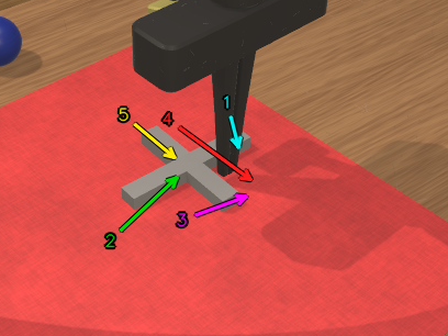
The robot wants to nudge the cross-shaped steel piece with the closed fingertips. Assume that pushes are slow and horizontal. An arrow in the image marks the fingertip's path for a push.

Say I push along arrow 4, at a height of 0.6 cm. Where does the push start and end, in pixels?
From (180, 128) to (250, 179)

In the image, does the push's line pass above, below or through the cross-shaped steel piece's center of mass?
Above it

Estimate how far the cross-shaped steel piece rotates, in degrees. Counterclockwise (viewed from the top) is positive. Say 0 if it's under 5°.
-44
